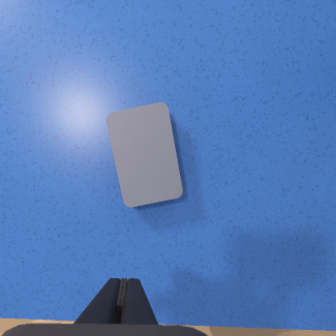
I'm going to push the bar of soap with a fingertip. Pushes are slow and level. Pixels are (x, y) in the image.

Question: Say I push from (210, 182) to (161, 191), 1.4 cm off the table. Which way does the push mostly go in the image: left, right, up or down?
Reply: left

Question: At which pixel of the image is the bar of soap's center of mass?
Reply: (145, 156)

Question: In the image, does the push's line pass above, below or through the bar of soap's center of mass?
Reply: Below it

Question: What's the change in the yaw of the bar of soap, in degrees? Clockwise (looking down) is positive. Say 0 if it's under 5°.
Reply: 24
